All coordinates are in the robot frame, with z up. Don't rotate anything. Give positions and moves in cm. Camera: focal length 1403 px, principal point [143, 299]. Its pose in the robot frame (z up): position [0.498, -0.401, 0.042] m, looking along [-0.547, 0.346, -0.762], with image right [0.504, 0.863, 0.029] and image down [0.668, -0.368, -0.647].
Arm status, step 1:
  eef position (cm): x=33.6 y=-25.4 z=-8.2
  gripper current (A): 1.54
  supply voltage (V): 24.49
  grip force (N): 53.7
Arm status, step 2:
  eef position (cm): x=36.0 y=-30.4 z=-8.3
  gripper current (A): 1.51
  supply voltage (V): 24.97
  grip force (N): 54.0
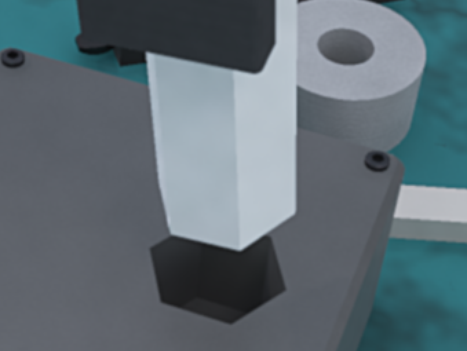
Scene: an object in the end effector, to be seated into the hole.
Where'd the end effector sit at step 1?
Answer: x=33.6 y=-25.4 z=-8.2
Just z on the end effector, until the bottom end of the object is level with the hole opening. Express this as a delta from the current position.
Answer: x=0.0 y=0.0 z=-1.9
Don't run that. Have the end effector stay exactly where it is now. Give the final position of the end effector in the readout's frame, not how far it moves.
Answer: x=36.0 y=-30.4 z=-8.3
